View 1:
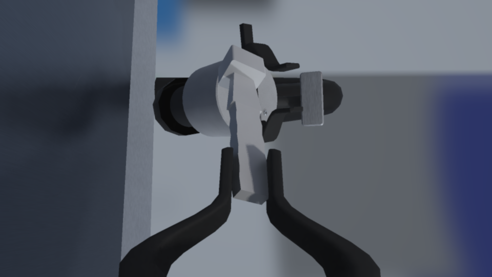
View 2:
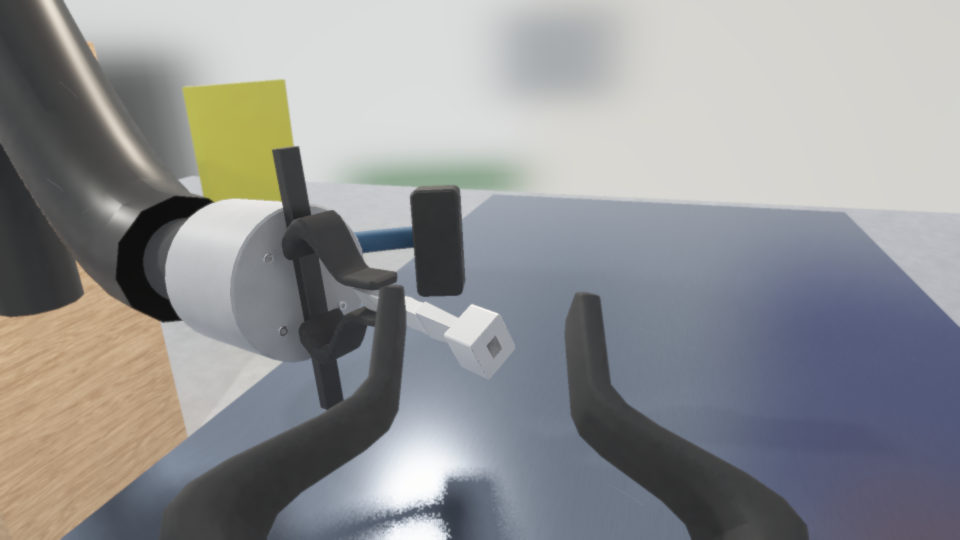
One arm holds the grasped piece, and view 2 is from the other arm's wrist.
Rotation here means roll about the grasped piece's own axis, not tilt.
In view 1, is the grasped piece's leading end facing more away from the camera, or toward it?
Away

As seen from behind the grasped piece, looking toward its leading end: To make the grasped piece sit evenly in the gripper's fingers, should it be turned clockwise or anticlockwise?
Anticlockwise
